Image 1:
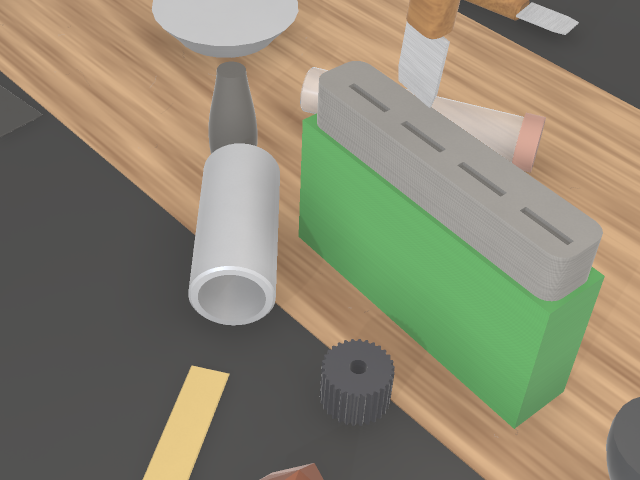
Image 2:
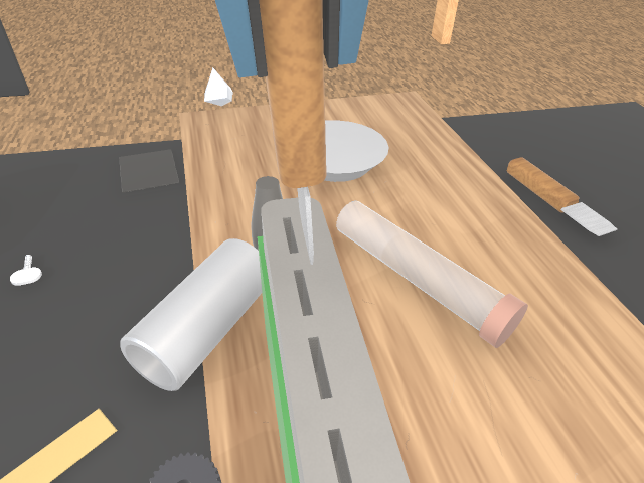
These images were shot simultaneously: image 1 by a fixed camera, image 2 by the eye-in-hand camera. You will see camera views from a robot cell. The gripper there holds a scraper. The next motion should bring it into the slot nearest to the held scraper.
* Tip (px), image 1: (414, 94)
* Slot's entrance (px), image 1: (422, 136)
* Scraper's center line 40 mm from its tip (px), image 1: (431, 16)
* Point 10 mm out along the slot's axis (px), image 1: (425, 116)
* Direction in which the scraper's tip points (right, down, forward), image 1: [-0.07, 0.59, 0.80]
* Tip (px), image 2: (307, 244)
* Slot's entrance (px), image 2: (302, 291)
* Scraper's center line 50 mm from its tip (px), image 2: (298, 133)
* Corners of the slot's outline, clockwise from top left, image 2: (293, 270), (302, 269), (313, 314), (303, 316)
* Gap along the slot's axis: 13 mm
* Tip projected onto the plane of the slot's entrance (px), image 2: (307, 270)
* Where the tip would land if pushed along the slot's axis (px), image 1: (411, 120)

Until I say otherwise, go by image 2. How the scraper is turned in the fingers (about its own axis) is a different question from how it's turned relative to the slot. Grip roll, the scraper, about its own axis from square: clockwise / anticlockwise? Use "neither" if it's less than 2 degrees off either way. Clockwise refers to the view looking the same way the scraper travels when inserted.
neither

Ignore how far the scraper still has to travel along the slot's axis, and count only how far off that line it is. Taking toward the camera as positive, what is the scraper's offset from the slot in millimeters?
-11 mm

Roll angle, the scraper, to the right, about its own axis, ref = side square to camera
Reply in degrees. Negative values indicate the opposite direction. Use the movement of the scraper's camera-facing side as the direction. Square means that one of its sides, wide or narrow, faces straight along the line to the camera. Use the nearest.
6

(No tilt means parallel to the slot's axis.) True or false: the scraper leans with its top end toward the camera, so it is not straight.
True

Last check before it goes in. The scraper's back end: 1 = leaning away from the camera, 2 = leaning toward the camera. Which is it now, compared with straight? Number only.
2

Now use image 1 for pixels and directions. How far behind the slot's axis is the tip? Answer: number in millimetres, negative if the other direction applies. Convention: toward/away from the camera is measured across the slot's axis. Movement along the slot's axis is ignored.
10

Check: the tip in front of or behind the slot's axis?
Behind
